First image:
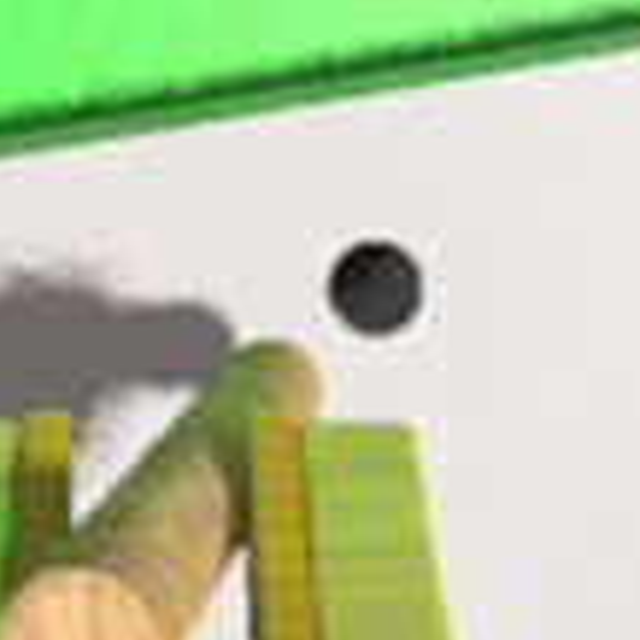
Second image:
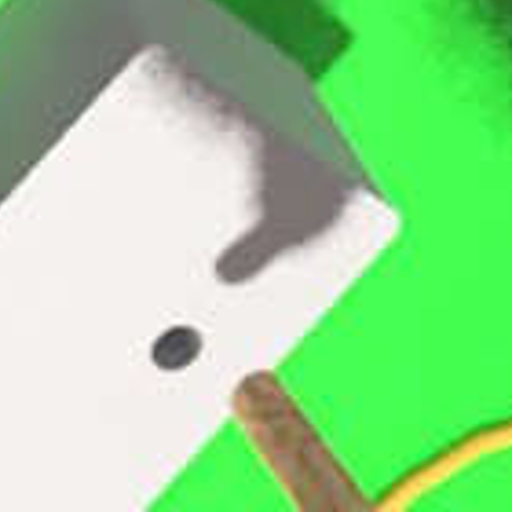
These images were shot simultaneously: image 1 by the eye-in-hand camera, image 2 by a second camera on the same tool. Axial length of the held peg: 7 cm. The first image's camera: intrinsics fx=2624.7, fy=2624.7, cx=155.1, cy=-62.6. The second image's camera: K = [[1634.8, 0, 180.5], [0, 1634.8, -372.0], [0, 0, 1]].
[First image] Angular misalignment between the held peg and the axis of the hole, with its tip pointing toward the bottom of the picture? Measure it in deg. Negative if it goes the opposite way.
0
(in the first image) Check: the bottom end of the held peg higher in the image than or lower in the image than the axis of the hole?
lower
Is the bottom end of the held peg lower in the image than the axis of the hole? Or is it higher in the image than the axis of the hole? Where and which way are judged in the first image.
lower
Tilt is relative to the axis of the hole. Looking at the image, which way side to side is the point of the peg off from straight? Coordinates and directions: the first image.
Right
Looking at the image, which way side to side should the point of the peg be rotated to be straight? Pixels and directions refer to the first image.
Left
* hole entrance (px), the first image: (375, 288)
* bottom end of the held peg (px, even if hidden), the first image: (272, 387)
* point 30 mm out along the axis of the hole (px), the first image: (416, 344)
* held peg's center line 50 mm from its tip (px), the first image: (153, 550)
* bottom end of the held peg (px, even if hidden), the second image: (253, 392)
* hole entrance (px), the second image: (177, 349)
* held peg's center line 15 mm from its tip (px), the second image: (312, 476)
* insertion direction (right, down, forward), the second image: [-0.28, -0.29, 0.92]
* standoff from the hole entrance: 18.4 mm
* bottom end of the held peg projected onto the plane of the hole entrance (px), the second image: (207, 288)
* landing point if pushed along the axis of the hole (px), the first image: (261, 349)
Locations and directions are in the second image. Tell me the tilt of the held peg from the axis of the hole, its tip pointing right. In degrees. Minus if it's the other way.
-8
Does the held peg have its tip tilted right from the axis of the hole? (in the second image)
no
